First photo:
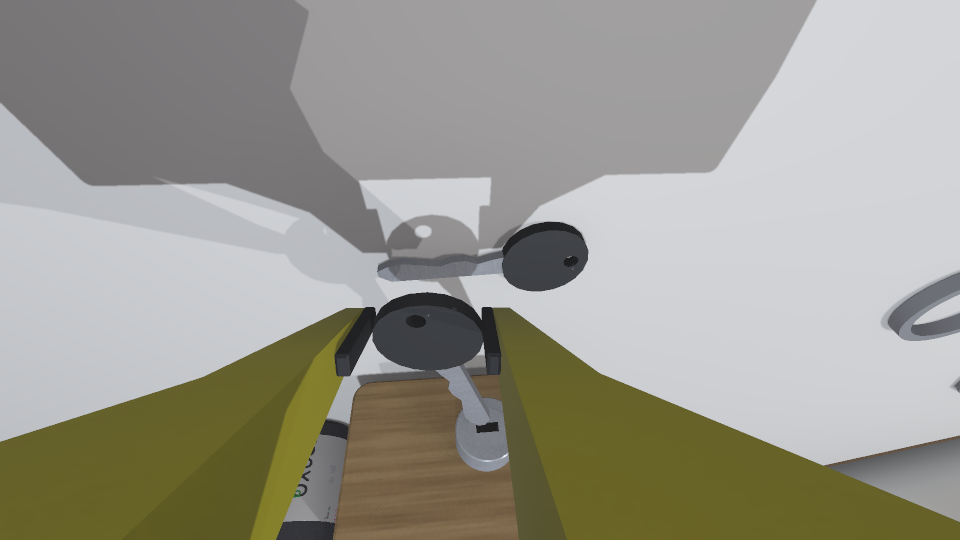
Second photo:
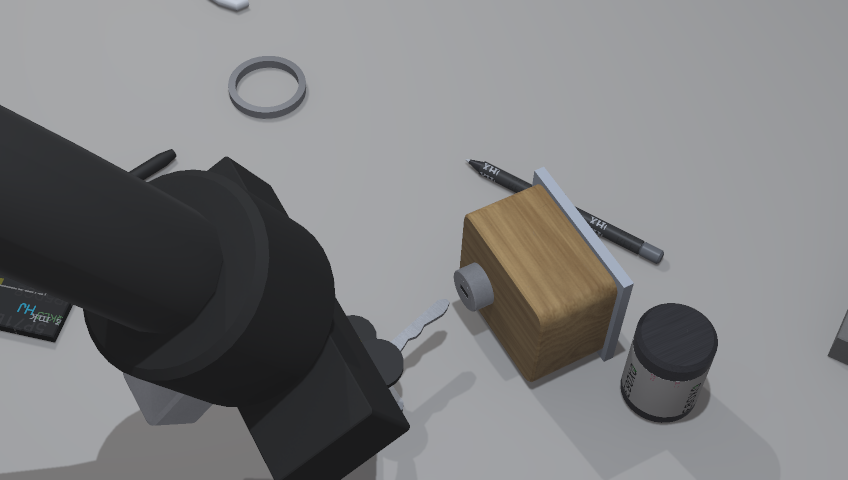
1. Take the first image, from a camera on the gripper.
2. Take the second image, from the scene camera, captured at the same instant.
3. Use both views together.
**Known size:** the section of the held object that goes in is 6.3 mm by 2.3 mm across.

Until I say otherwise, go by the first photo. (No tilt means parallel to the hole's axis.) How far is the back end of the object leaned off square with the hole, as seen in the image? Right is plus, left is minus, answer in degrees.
-17°
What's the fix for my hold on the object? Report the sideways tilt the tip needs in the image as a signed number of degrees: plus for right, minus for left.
-17°
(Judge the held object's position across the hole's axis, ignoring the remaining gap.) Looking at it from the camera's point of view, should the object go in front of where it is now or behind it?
behind
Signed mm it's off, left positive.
1.9 mm
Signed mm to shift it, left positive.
-1.9 mm
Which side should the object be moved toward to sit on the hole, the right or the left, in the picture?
right
